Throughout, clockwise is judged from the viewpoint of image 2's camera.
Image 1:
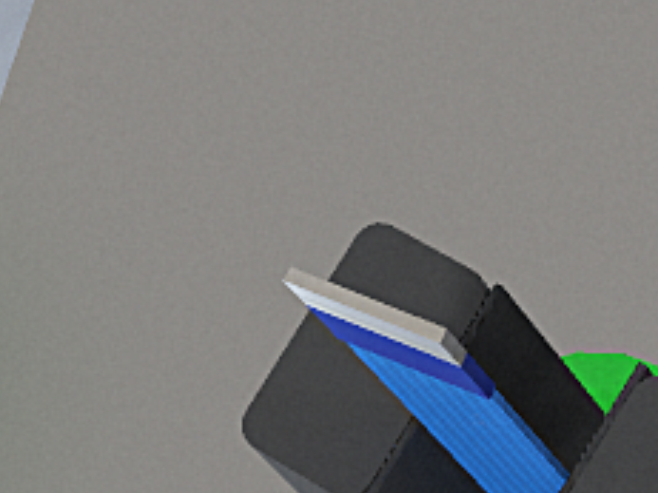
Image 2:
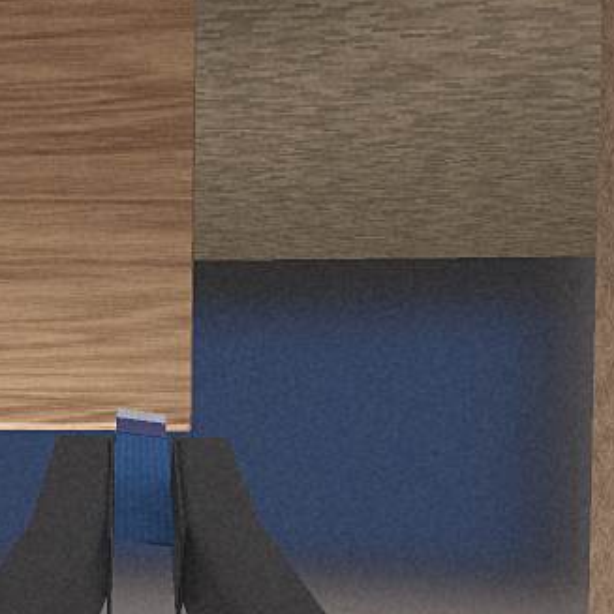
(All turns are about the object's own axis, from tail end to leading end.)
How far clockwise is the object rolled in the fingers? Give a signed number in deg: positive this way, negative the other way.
7
